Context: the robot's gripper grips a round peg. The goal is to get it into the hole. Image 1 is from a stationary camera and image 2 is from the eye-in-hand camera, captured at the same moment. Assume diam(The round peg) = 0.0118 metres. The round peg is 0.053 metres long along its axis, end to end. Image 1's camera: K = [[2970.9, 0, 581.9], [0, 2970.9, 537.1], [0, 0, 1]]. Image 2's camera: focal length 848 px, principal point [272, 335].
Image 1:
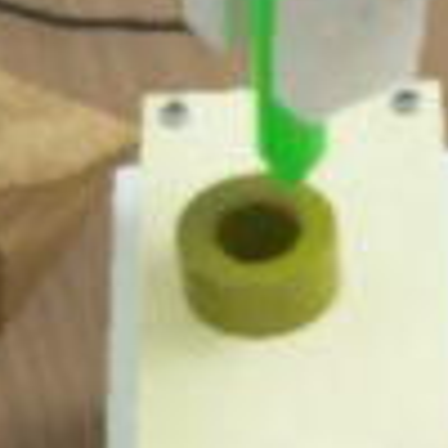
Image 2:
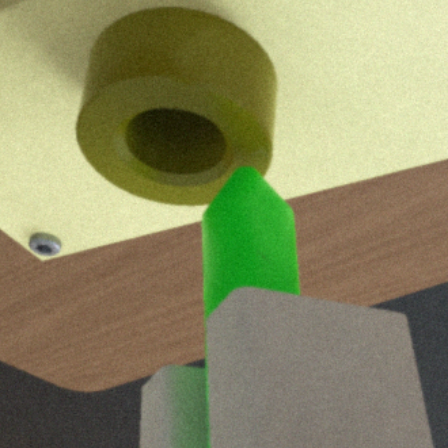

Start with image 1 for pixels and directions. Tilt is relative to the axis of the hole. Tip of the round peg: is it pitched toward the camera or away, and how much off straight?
Toward, 4°
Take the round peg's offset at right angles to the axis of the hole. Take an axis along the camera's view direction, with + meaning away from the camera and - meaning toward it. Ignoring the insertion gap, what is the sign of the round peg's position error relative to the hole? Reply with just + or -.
+
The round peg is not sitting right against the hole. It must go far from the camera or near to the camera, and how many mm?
Near to the camera, by 7.3 mm.
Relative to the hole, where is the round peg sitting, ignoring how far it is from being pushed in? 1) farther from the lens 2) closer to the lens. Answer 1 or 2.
1
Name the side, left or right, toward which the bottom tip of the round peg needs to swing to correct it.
right
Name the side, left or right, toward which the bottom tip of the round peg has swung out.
left
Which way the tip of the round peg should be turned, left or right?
It should be turned to the right.
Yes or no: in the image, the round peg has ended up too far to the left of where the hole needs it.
No
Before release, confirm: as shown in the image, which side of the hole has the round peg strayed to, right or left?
Right
